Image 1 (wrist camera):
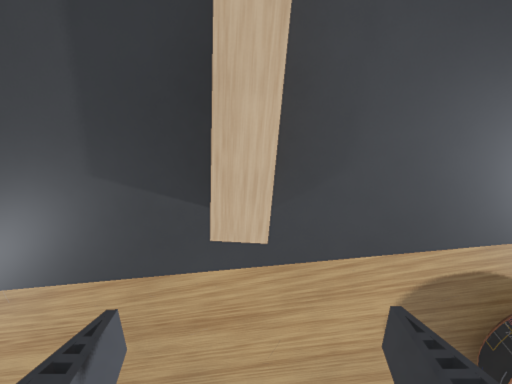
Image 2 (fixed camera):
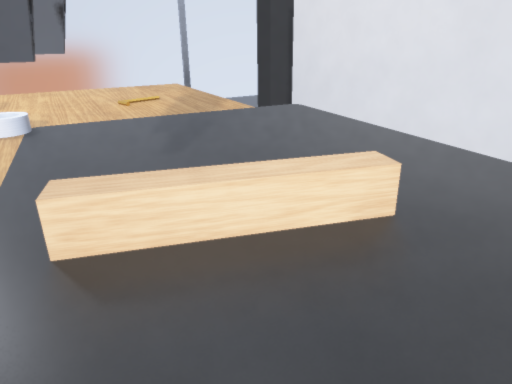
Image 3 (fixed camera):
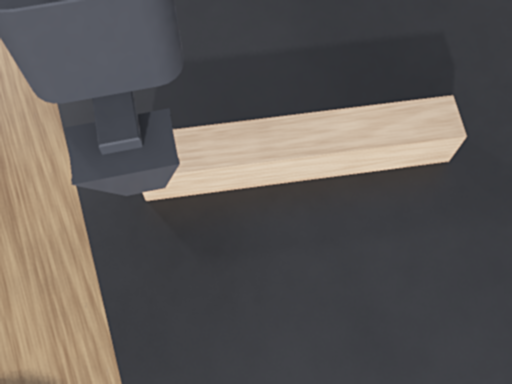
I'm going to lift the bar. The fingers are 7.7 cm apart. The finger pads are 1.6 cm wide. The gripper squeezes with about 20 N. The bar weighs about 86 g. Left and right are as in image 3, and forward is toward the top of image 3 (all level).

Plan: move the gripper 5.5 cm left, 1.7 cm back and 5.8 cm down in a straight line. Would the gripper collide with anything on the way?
No.
